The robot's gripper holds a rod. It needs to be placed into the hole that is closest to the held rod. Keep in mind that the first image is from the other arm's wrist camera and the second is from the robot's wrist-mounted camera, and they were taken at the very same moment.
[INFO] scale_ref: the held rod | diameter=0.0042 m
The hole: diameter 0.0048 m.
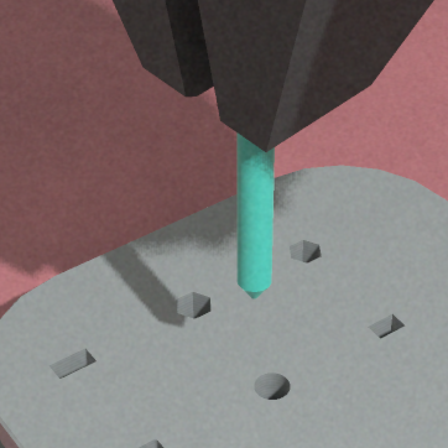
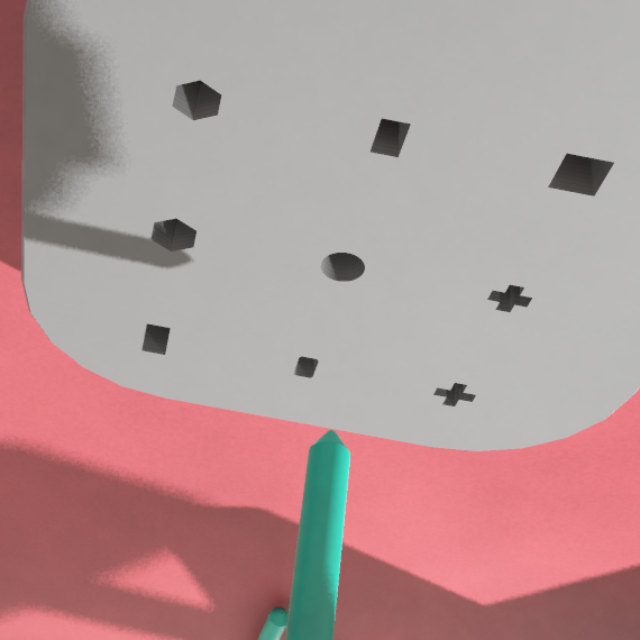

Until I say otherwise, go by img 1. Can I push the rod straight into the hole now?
Not yet. Tilt the rod's rear end 3 degrees toward the viewer, pivoting on its tip. Move the rod 2.4 mm to the right and 2.7 mm away from the viewer. Then guide it straight in.
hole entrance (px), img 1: [272, 386]
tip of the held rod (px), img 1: [254, 296]
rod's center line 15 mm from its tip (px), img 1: [255, 196]
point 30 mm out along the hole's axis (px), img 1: [275, 213]
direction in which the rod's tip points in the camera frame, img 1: [-0.01, 0.73, 0.69]
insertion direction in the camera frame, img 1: [-0.01, 0.69, 0.72]
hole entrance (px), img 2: [342, 267]
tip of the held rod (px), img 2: [331, 432]
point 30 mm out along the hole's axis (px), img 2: [325, 511]
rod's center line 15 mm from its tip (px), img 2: [317, 565]
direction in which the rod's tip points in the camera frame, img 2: [0.16, -0.75, 0.64]
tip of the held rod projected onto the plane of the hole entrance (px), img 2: [341, 288]
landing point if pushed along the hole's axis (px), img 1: [253, 401]
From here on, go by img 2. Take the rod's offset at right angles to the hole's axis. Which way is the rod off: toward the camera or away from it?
Away from the camera, 3.6 mm.
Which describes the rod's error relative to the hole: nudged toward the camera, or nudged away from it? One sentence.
It's nudged away from the camera.
